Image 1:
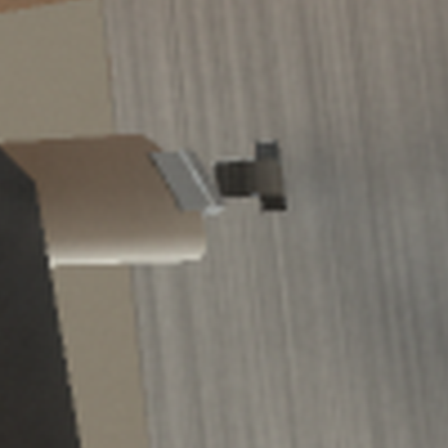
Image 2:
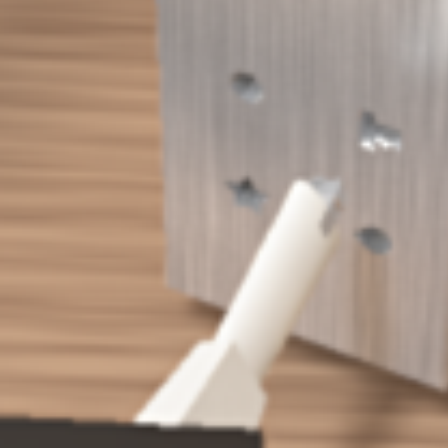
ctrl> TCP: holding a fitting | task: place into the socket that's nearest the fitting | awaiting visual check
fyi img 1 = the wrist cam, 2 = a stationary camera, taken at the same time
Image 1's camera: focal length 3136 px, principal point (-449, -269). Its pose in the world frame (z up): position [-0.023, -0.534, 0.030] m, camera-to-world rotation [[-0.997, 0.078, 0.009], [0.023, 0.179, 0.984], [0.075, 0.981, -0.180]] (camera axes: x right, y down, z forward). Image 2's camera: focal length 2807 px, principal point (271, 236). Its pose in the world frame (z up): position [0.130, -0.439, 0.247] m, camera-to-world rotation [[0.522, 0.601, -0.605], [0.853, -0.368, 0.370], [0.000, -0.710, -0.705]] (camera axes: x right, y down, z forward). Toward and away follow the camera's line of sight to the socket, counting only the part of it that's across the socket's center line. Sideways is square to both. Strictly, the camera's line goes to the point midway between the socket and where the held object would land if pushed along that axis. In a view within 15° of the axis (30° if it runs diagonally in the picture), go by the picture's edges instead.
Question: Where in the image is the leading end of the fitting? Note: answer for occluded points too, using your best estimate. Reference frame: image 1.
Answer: (199, 194)
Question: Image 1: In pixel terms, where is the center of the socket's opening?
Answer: (248, 177)
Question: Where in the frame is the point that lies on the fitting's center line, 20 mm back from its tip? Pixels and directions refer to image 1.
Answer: (55, 202)
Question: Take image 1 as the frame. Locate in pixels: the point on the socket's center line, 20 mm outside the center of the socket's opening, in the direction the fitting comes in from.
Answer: (143, 179)
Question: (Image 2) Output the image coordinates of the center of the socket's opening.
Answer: (379, 132)
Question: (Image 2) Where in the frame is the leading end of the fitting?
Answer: (332, 184)
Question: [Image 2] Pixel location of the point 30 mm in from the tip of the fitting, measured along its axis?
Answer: (236, 364)
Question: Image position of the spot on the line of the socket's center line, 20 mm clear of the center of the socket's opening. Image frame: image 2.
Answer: (302, 240)
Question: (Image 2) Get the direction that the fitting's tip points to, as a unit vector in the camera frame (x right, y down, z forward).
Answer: [0.36, -0.66, 0.67]
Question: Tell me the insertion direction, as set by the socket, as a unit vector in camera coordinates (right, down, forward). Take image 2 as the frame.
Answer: [0.46, -0.63, 0.63]
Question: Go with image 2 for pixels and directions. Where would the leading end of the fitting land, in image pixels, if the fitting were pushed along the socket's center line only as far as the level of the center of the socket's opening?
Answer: (376, 124)
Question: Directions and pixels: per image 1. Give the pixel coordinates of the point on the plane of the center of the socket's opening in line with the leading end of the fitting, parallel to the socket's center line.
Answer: (256, 192)
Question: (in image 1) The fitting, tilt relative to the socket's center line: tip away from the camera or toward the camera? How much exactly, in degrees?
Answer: toward, 6°
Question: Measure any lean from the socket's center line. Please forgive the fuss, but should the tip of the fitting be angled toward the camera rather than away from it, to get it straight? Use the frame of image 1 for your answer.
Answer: No
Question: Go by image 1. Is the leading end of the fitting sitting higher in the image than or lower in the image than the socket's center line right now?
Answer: lower
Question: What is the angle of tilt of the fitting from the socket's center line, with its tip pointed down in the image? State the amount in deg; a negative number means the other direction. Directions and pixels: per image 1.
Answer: -1
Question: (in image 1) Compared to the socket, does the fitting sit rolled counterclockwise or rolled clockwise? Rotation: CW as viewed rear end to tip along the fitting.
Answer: counterclockwise
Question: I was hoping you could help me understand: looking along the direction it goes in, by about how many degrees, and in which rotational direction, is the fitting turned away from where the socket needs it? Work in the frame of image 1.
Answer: 27° counterclockwise
